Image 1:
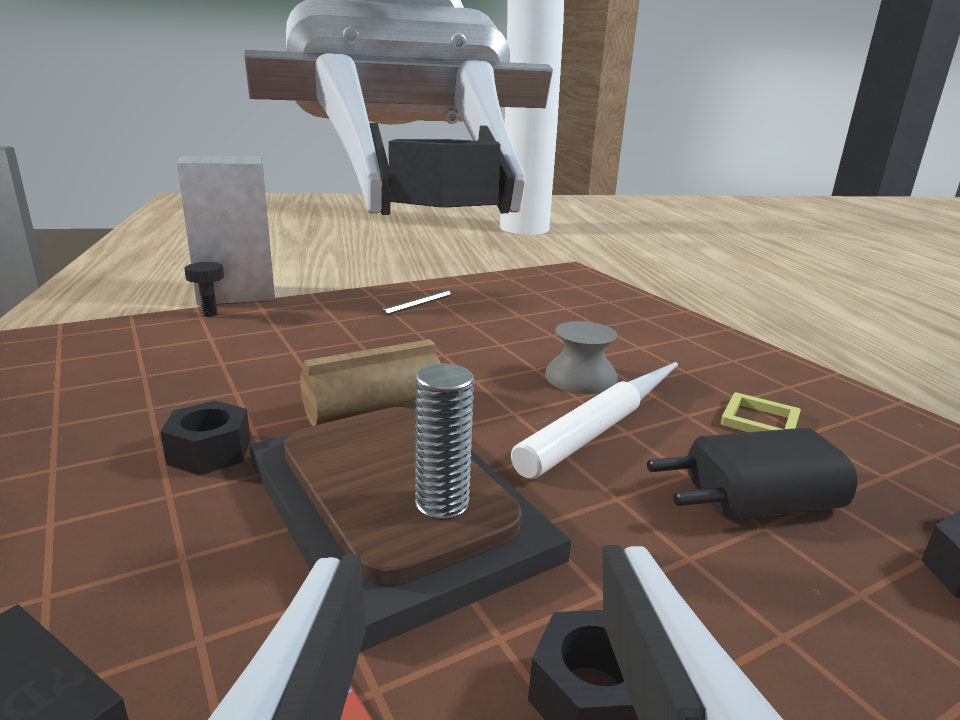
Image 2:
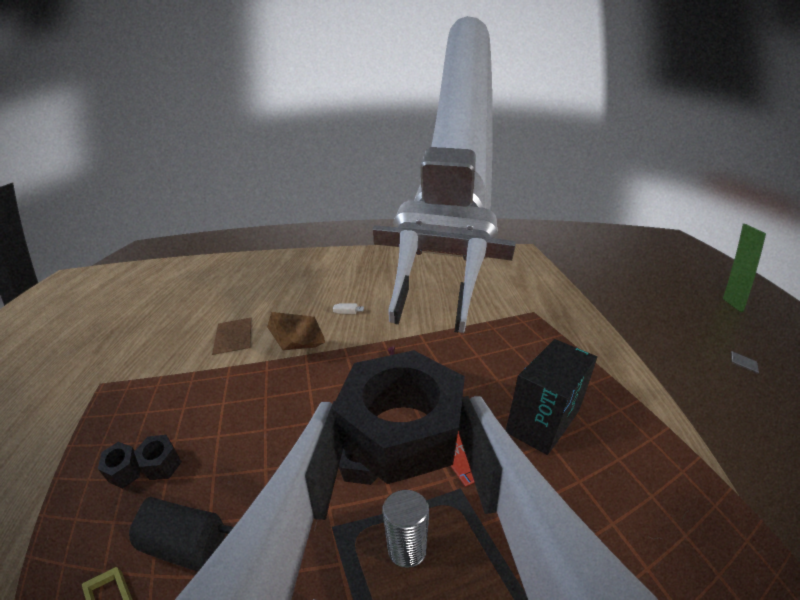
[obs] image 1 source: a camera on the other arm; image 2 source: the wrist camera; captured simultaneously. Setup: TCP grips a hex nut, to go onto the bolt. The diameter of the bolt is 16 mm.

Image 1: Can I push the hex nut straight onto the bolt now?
No. Tilt the hex nut's tail end 3 deg toward the camera, pivoting on its lower end. Shift the hex nut 1 mm right and 5 mm toward the camera. Then push it straight on.
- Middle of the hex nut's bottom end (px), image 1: (445, 199)
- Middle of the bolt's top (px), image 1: (445, 374)
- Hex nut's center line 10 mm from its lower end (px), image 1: (445, 157)
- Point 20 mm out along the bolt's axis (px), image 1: (446, 304)
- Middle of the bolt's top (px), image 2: (405, 507)
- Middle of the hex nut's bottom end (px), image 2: (402, 432)
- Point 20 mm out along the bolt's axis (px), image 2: (404, 474)
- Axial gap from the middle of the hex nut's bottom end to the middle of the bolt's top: 45 mm
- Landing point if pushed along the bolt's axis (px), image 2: (405, 520)
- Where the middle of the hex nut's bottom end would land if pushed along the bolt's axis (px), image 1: (442, 366)
